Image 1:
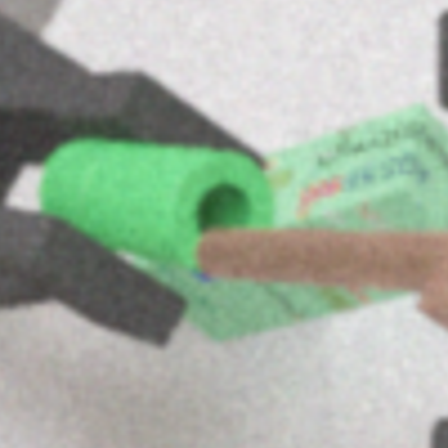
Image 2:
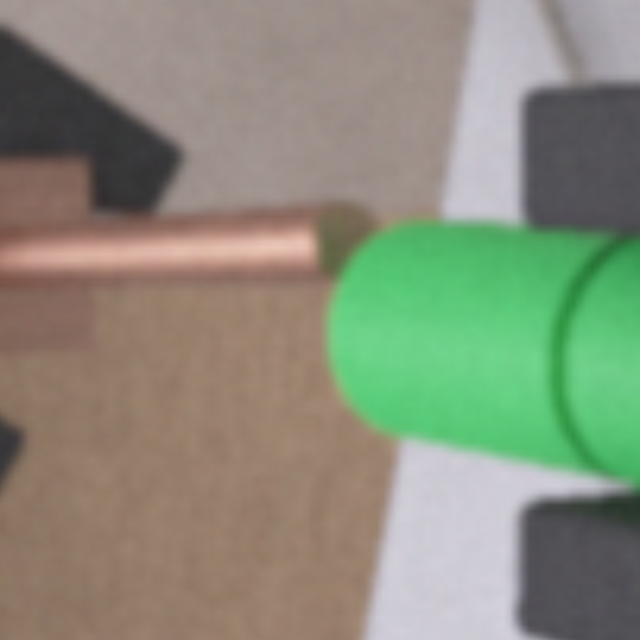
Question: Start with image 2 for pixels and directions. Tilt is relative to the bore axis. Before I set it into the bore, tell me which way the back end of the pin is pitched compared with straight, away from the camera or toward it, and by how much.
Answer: Toward the camera by 3°

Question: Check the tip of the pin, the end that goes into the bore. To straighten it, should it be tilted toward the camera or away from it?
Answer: Toward the camera

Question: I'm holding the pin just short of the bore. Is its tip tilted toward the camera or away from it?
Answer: Away from the camera.

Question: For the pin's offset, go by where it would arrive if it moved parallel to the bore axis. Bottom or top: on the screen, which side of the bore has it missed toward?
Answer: top

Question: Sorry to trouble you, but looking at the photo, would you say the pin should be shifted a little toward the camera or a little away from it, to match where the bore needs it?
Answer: away

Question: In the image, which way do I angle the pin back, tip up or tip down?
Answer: Tip down

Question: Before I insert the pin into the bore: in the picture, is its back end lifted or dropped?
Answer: Dropped
